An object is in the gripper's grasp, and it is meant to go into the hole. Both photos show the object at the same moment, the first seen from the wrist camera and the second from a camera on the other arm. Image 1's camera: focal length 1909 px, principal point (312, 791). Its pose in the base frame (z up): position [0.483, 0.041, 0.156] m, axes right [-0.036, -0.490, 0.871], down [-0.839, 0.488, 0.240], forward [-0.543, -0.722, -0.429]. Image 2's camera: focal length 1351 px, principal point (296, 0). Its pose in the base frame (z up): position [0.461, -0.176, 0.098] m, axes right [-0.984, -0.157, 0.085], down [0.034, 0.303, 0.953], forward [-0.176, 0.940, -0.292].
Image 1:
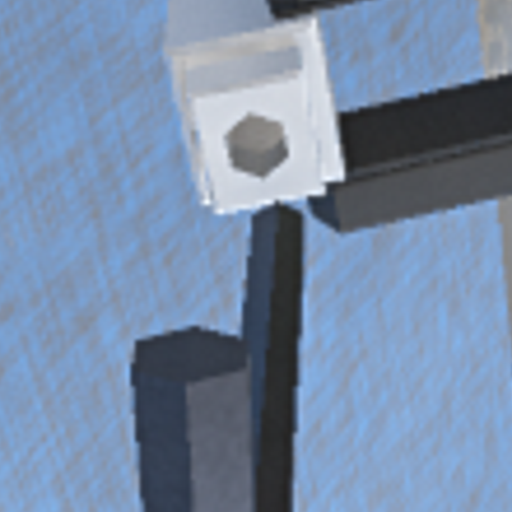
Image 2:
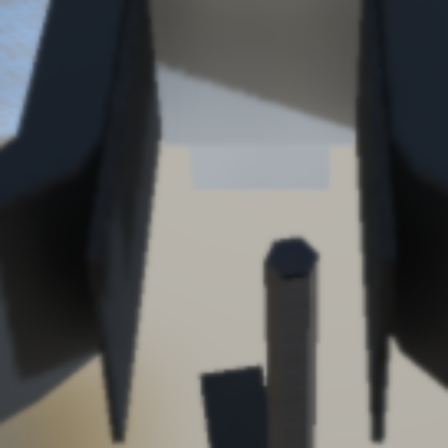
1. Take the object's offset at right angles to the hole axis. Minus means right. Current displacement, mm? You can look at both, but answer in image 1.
-1 mm

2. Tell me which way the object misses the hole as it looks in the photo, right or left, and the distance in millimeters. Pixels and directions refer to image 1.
Right, 1 millimeter

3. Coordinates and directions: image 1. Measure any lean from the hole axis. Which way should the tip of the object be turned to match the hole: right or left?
Left

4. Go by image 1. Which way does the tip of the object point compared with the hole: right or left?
Right

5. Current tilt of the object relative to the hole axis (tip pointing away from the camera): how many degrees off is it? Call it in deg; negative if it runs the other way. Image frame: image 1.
0

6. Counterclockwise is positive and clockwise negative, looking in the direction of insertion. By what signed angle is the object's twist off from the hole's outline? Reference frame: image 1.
-10°

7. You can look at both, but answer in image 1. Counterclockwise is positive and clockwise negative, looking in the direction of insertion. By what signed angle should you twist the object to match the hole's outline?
+10°

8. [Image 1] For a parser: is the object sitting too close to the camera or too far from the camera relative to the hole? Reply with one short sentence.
It is too far from the camera.

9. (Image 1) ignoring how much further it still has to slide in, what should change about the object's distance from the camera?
make it closer
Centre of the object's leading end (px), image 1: (279, 227)
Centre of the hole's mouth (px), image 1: (256, 146)
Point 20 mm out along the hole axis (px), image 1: (258, 253)
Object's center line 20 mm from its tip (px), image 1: (269, 355)
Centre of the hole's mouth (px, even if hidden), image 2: (262, 146)
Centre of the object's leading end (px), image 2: (291, 256)
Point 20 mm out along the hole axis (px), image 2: (266, 311)
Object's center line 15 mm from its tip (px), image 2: (291, 358)
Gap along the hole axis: 11 mm
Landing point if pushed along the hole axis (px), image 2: (290, 158)
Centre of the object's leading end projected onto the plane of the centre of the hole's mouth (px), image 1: (277, 169)

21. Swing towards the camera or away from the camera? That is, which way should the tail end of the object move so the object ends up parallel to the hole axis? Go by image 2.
Towards

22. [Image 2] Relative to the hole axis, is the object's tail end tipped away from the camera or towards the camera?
Away

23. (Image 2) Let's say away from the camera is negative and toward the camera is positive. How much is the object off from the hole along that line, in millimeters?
+1 mm

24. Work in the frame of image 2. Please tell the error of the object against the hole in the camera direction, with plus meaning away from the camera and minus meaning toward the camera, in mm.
-1 mm
